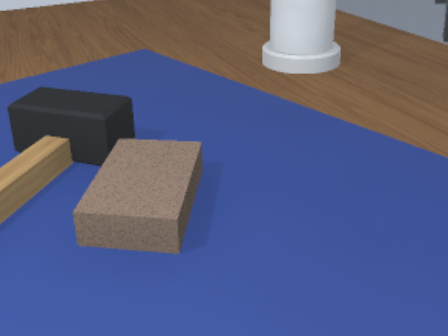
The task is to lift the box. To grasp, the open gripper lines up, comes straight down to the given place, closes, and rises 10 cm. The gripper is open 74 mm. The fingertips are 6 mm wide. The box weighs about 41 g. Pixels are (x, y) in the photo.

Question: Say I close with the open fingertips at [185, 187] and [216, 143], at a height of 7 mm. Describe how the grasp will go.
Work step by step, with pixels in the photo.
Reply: Way in: a finger hits the box at [180, 166].
Answer: A finger hits the box on the way in.
